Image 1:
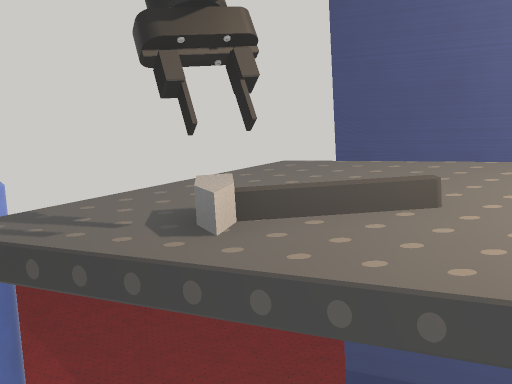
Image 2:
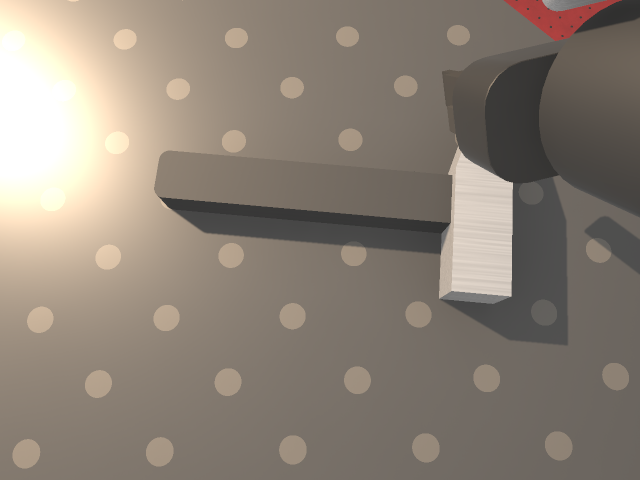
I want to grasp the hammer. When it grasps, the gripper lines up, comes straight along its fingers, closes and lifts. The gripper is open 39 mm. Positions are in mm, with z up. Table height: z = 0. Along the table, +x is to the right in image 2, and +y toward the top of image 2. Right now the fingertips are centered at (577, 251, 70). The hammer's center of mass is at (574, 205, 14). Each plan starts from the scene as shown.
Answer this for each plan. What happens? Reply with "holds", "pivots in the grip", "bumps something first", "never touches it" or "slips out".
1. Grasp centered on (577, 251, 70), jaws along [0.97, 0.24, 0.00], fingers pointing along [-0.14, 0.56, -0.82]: never touches it
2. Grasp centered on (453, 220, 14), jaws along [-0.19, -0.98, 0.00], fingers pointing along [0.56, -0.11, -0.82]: pivots in the grip
